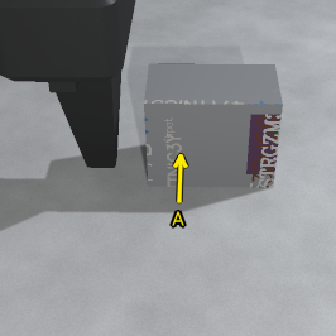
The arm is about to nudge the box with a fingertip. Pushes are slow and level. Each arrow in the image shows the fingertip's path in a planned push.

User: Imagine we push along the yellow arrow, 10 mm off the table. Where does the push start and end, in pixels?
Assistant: From (179, 201) to (180, 156)

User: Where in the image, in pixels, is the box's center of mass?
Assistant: (211, 125)

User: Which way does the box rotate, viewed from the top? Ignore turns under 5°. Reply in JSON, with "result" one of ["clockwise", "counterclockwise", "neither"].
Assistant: {"result": "clockwise"}
